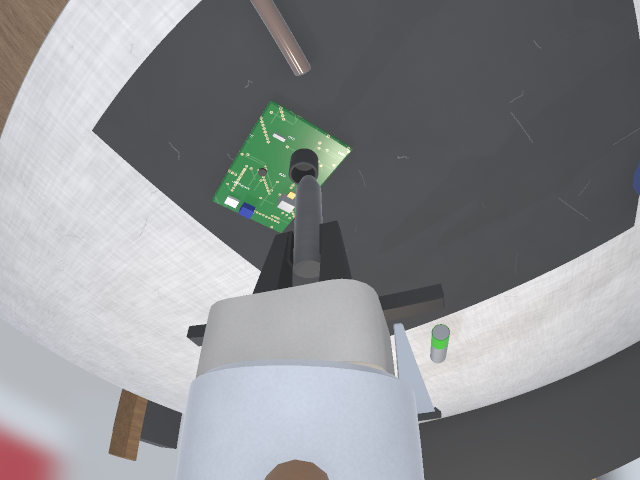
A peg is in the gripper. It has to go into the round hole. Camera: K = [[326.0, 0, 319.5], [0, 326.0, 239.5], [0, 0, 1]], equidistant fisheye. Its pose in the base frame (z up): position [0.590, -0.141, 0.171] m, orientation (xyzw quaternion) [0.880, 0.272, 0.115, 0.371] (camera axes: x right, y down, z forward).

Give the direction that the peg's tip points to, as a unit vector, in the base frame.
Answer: [-0.06, 0.05, -1.00]
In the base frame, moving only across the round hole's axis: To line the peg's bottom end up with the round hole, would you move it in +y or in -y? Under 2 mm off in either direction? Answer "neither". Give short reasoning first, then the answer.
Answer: Move right ≈ -3.1 mm, along [0.87, 0.50, 0.00]
Move away from the camera ≈ -1.2 mm, along [0.50, -0.87, 0.00]
y: -3.1 × 0.5 + -1.2 × -0.87 = -0.5 mm
=> neither
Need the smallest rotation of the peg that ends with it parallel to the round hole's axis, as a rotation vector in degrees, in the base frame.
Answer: [-3, -4, 0]
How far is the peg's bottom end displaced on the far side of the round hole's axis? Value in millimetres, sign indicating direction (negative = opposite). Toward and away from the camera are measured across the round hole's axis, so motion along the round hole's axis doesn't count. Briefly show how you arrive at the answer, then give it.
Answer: Tip at (308, 180), round hole at (303, 174)
Gap along the axis ≈ 3.8 mm
Pushed straight in, it lands at (308, 176)
Its miss has a component of 1.8 px away from the camera
Scale that way ≈ 1.46 px/mm
Offset = 1.8 / 1.46 = 1.2 mm
=> 1.2
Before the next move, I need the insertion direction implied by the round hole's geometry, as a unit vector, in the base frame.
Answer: [0.00, 0.00, -1.00]
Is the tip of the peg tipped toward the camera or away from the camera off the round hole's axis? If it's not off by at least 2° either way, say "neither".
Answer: toward
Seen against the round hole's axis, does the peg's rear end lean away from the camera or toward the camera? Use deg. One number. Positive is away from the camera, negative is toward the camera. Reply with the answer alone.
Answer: 4
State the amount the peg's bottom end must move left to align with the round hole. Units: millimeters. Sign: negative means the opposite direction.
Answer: 3.1
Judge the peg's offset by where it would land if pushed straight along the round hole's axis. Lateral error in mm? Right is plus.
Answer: 3.1 mm
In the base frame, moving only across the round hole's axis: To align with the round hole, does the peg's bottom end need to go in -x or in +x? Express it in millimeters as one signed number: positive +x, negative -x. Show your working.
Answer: Move right ≈ -3.1 mm, along [0.87, 0.50, 0.00]
Move away from the camera ≈ -1.2 mm, along [0.50, -0.87, 0.00]
x: -3.1 × 0.87 + -1.2 × 0.5 = -3.3 mm
=> -3.3
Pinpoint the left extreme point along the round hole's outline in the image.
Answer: (291, 173)
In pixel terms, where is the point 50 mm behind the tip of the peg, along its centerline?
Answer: (308, 252)
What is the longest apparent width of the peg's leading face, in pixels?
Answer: 14 px
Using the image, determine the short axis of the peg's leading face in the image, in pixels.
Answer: 11 px
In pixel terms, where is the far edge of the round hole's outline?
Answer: (302, 184)
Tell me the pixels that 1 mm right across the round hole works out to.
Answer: 1.8
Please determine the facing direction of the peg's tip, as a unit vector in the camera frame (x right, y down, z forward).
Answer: [-0.02, -0.77, 0.64]
